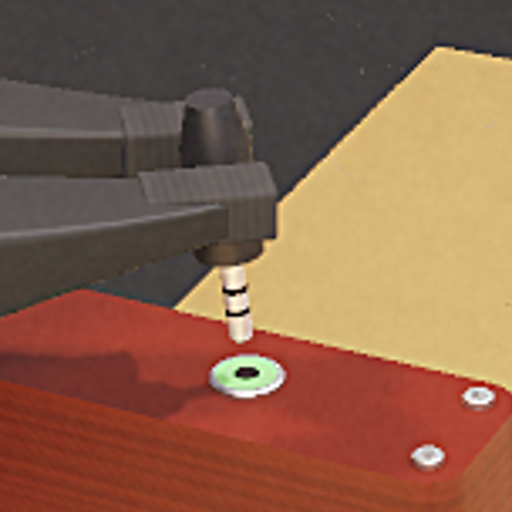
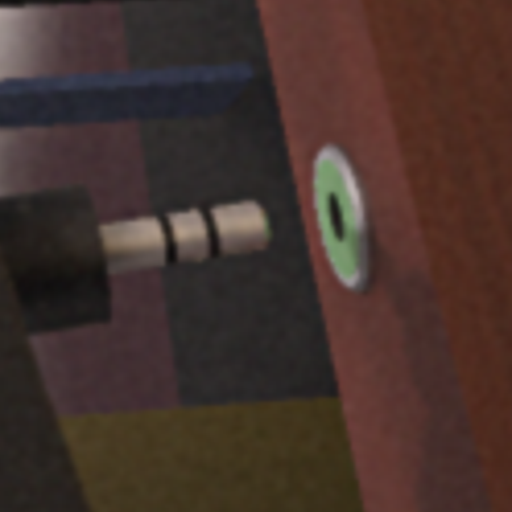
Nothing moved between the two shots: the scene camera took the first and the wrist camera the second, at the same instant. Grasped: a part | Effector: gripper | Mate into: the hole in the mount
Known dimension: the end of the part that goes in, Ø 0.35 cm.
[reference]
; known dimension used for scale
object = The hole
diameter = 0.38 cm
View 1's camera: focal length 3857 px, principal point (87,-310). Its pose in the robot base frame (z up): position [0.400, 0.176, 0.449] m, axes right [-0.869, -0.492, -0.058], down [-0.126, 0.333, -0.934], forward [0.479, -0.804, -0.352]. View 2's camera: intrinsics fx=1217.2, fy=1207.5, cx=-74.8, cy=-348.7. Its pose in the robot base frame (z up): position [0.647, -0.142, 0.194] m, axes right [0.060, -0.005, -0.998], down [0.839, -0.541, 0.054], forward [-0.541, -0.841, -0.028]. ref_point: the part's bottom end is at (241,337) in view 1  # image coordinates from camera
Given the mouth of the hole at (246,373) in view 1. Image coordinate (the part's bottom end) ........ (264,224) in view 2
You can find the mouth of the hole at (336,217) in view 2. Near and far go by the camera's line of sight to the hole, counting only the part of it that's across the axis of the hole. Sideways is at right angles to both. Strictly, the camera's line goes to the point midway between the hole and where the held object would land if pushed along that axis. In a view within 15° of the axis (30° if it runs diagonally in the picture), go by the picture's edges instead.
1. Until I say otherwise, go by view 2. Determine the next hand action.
Tilt the part's back end 5 deg up in the image, pivoting on its tip. Then push it straight in.

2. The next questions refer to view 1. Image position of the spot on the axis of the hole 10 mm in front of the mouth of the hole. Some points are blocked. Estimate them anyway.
(243,312)

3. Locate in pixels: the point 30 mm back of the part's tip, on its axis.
(215,149)

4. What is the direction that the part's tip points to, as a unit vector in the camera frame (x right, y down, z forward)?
[0.14, 0.94, 0.32]

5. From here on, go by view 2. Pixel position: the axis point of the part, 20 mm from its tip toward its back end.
(21,263)

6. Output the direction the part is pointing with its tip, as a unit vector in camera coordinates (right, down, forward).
[0.99, -0.12, 0.08]

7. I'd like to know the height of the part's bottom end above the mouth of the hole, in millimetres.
6 mm

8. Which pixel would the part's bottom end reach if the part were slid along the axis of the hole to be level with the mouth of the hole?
(338,219)

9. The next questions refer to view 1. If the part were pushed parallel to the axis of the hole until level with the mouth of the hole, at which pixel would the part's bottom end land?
(243,374)
